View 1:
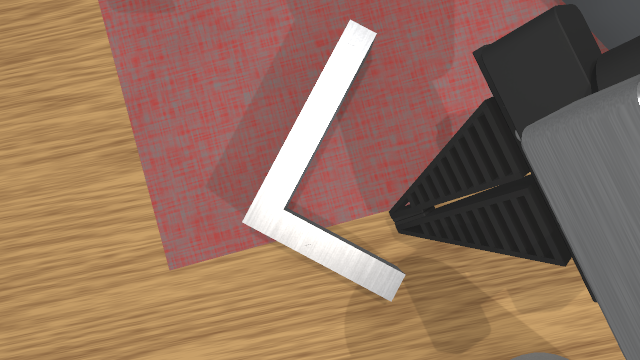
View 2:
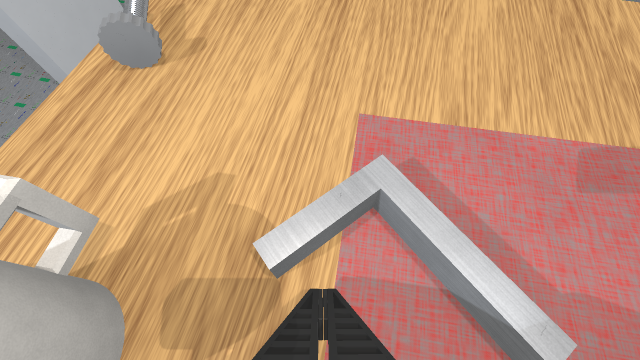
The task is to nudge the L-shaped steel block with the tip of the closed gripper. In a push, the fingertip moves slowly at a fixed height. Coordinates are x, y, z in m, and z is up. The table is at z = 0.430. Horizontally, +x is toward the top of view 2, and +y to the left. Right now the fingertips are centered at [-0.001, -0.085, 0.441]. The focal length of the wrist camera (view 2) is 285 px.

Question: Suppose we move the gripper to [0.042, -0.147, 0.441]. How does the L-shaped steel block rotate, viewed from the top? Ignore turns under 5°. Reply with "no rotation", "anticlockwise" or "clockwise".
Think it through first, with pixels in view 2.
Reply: The push goes from [322, 298] to [438, 209].
In view 2, it goes mostly right.
The center of mass is at [395, 240].
The push's line passes through the center of mass.
Pushing right, through the center of mass, slides it with almost no turn.
Answer: no rotation

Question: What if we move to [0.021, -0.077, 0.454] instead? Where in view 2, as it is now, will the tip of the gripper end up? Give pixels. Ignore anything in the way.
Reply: [305, 243]

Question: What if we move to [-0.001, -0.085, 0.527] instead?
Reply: [322, 253]
